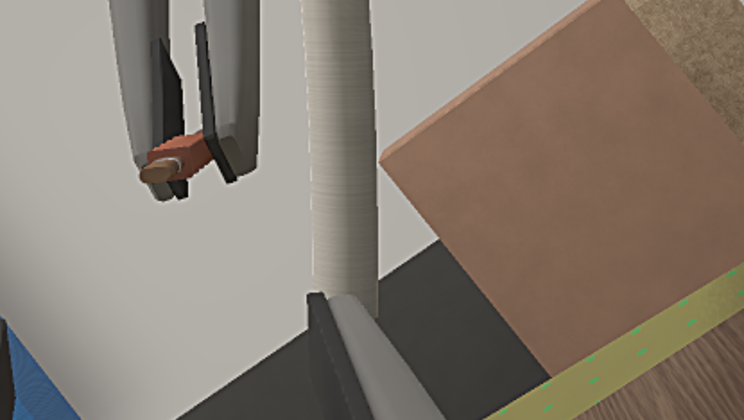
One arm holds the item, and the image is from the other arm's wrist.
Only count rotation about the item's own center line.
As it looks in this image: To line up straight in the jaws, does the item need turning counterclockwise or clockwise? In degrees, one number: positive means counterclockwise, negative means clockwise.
11.0
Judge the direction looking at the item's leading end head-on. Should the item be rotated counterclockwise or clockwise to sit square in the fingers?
Counterclockwise
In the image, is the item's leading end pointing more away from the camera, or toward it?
Toward
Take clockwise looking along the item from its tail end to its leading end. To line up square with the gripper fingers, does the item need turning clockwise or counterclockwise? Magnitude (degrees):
11.0 deg clockwise
